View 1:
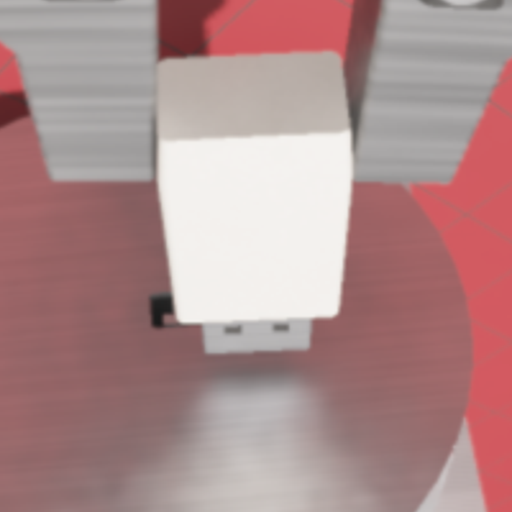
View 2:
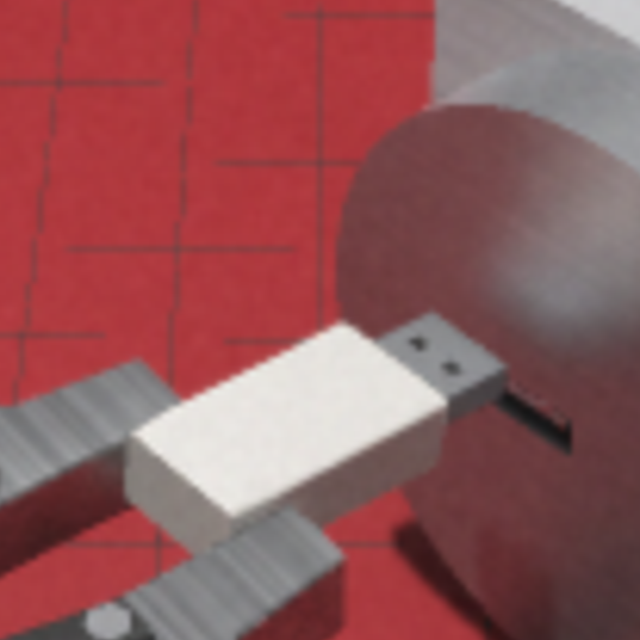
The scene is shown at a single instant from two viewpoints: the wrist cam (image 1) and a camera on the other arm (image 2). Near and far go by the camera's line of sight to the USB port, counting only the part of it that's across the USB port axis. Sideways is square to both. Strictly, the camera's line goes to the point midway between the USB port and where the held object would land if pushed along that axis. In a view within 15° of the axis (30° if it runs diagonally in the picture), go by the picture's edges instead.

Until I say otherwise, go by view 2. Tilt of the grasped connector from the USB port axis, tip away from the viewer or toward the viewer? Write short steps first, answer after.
If it were straight, the grasped connector would be seen about 56° from end-on
It's seen about 52° from end-on
Its tail end leans 56 - 52 = 4° toward the viewer, so its tip points away from the viewer
So: Away

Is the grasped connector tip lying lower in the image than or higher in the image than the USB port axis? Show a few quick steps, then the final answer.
Tip at (467, 352), USB port at (530, 412)
Gap along the axis ≈ 4.6 mm
Pushed straight in, it lands at (496, 335)
Its miss has a component of 82.8 px toward the top of the picture
Scale that way ≈ 8.89 px/mm
Offset = 82.8 / 8.89 = 9.3 mm
So: Higher

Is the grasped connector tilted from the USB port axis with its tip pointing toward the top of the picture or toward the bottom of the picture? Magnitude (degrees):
Down, 2°

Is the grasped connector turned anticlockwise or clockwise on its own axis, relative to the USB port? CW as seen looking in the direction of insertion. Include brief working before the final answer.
Across its tip, its midline runs from (430, 325) to (506, 381)
Matched to the USB port, that would run from (429, 328) to (506, 378)
So it's rolled about 4° clockwise
So: Clockwise

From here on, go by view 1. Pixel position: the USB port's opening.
(202, 306)

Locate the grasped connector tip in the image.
(256, 334)

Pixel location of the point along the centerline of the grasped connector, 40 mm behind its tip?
(252, 120)

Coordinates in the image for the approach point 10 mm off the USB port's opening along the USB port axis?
(199, 257)

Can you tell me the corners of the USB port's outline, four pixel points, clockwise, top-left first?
(148, 293), (252, 283), (257, 319), (151, 329)

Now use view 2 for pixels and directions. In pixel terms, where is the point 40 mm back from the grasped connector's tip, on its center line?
(201, 491)

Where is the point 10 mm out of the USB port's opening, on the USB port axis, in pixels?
(466, 451)

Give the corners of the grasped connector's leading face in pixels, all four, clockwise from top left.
(432, 309), (509, 365), (503, 396), (427, 340)

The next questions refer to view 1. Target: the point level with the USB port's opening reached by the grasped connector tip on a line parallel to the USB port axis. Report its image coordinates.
(256, 355)

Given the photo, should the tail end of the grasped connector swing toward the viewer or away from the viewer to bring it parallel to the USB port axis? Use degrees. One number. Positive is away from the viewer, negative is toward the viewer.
5

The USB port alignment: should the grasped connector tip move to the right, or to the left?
Left
